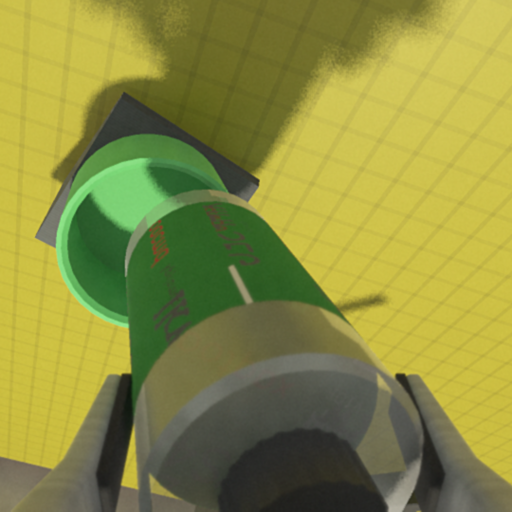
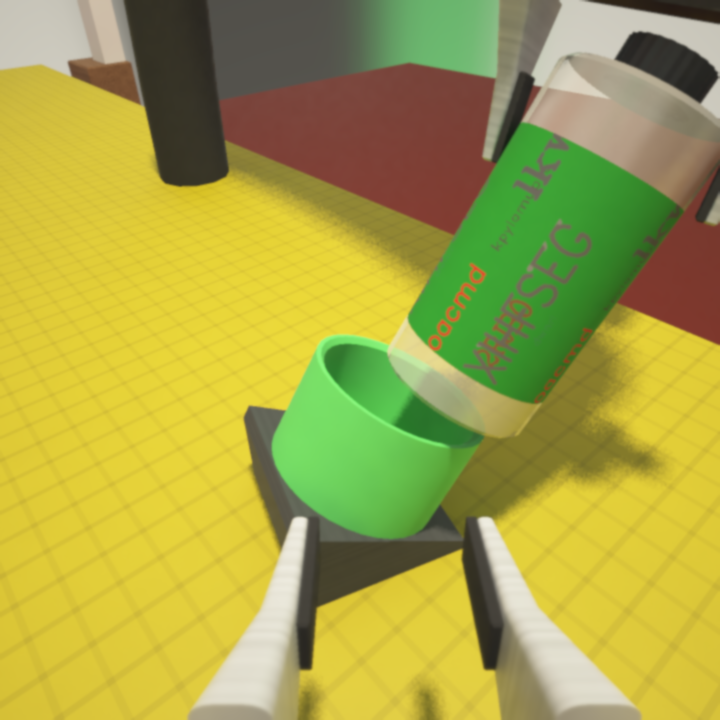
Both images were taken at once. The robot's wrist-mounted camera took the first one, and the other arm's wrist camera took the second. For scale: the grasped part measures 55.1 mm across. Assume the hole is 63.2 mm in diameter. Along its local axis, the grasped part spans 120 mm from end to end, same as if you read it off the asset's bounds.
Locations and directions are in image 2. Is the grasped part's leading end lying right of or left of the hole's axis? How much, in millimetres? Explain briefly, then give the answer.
Leading end at (452, 390), hole at (402, 386)
Gap along the axis ≈ 10.2 mm
Pushed straight in, it lands at (438, 412)
Its miss has a component of 44.4 px right
Scale that way ≈ 2.71 px/mm
Offset = 44.4 / 2.71 = 16.4 mm
So: right, 16.4 mm
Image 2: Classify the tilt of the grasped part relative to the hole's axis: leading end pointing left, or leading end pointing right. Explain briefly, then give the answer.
Leading end at (452, 390)
50 mm back along its center line: (531, 270)
If it were straight, that would be at (527, 268)
The difference has a component of 4.8 px right
At about 3.1 px/mm, that's 4.8 / 3.1 = 1.5 mm
Its tail end leans asin(1.5 / 50) = 2° that way, so its leading end points left
So: left
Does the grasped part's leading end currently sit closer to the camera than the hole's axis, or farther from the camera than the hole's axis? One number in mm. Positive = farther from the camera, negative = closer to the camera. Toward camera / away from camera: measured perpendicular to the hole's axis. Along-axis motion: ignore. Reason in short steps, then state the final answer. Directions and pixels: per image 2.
Image 2: leading end at (452, 390), hole at (402, 386)
Image 1: leading end at (201, 260), hole at (153, 249)
Let g be the gap along the axis, d the offset away from image 2's camera, and s the offset to the right in image 2
s ≈ 16.4 mm
In image 2 it looks 7.4 mm out along the axis: 0.92 g + 0.38 d - 0.02 s = 7.4
In image 1 it looks 6.2 mm out along the axis: 0.4 g - 0.91 d - 0.12 s = 6.2
Solving: g = 10.2 mm, d = -4.5 mm
So: -4.5
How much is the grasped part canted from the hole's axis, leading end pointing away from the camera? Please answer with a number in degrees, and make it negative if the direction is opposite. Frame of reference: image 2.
-1
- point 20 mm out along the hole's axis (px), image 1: (156, 272)
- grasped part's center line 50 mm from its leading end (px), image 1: (228, 329)
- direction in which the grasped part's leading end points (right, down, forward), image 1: [-0.21, -0.33, 0.92]
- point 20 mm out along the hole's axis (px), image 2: (427, 341)
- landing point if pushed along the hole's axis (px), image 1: (198, 249)
